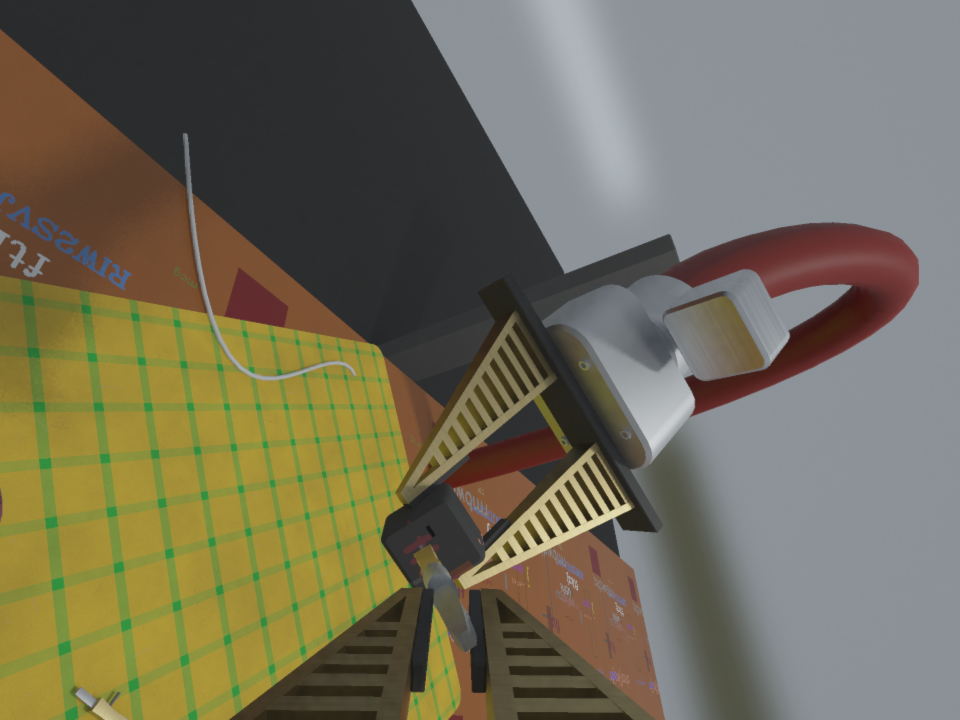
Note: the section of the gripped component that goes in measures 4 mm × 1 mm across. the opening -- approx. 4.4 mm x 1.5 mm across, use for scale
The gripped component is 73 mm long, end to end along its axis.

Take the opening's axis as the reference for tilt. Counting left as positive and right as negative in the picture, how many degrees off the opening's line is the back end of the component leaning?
-6.7°
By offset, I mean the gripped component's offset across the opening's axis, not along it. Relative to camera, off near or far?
Near
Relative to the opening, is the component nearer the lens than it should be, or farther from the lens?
Nearer
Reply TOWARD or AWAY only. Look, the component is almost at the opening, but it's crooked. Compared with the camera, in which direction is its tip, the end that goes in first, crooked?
AWAY
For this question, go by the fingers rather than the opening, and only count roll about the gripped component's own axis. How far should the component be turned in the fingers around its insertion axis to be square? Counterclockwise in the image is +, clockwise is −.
-30.3°
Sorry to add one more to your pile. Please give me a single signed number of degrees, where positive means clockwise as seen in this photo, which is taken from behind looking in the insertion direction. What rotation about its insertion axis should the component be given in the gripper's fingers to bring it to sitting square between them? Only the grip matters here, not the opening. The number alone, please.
30.3
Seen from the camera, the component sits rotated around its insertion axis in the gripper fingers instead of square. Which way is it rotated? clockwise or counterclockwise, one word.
counterclockwise
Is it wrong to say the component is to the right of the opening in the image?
Yes
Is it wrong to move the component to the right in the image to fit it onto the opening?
No
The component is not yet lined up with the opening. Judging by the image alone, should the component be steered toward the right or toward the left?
Toward the right
